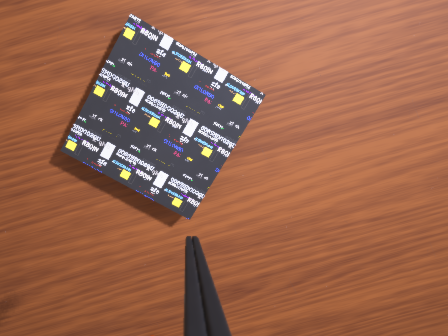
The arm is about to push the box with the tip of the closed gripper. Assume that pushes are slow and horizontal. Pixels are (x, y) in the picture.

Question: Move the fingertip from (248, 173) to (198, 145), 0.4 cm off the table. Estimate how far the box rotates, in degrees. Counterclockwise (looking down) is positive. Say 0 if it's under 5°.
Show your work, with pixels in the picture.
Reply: In the picture, it goes mostly left.
The center of mass is at (162, 122).
The push's line passes through the center of mass.
Pushing left, through the center of mass, slides it with almost no turn.
Answer: 0
